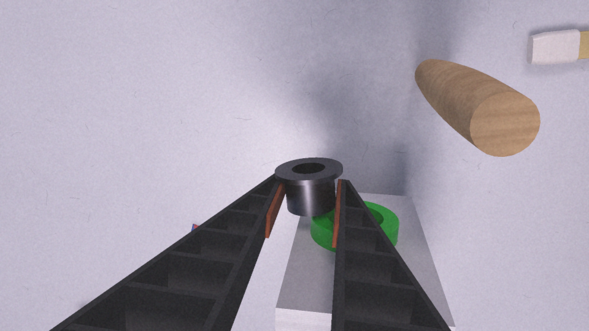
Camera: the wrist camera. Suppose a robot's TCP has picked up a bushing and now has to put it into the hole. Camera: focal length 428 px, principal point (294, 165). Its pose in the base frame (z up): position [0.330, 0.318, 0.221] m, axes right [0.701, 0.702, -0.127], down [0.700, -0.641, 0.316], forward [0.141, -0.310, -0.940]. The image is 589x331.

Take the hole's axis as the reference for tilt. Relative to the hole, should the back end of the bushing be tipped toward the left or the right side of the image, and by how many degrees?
Toward the right side, 7 degrees
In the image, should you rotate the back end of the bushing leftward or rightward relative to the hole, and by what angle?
Rightward, 7°
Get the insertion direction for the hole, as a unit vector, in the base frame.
[0.69, -0.73, 0.00]
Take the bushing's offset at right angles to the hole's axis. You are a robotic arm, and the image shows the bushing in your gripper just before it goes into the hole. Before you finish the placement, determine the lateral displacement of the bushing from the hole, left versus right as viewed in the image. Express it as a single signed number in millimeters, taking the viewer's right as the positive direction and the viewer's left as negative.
-17.7 mm
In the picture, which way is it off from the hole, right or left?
left
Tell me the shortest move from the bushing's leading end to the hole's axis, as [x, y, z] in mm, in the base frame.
[12.9, 12.1, 1.1]
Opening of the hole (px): (354, 216)
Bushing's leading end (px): (311, 205)
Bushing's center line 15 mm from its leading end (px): (308, 171)
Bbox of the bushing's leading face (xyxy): [287, 196, 336, 216]
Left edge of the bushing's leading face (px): (287, 206)
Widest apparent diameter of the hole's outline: 57 px
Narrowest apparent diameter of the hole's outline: 24 px
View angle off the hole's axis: 65°
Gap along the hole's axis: 2.6 mm
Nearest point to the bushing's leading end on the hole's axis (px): (355, 210)
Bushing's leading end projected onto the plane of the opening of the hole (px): (311, 211)
